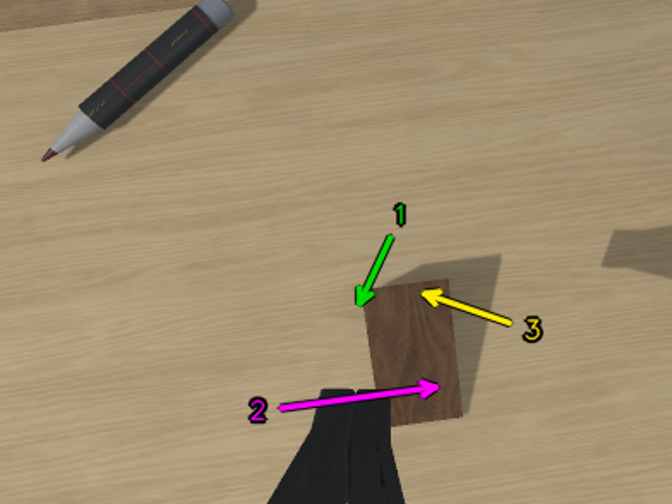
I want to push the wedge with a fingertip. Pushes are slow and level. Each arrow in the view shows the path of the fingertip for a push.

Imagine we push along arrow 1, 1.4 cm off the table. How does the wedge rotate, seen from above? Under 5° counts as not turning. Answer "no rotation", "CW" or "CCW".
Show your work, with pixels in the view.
The push goes from [390, 237] to [359, 303].
In the view, it goes mostly down.
The center of mass is at [410, 336].
The push's line passes left of the center of mass.
Pushing down, left of the center of mass, turns it counterclockwise.
Answer: CCW
